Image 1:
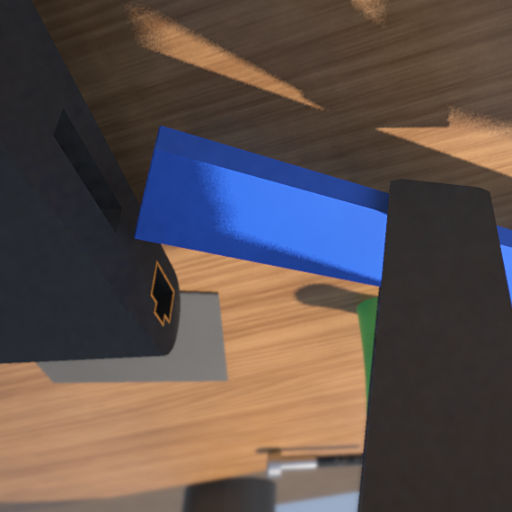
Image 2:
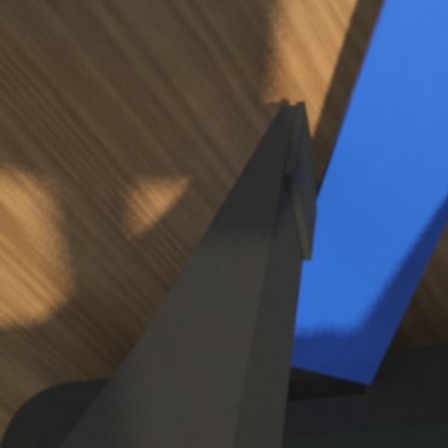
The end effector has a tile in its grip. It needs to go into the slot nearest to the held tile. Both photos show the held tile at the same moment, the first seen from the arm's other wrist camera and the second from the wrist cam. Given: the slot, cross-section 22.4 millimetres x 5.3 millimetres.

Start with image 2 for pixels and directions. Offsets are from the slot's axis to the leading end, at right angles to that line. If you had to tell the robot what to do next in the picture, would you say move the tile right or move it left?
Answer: I'd say move it left.
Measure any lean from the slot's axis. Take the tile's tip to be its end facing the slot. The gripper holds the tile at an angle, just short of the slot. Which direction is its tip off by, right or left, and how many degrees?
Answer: Left, 23 degrees
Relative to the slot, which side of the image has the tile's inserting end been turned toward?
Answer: Left
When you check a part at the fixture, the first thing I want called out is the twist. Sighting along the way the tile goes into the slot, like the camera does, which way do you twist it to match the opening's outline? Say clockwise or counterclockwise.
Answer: counterclockwise
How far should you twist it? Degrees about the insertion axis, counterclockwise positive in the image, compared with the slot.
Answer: +3
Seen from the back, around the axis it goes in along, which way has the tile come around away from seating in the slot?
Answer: Clockwise
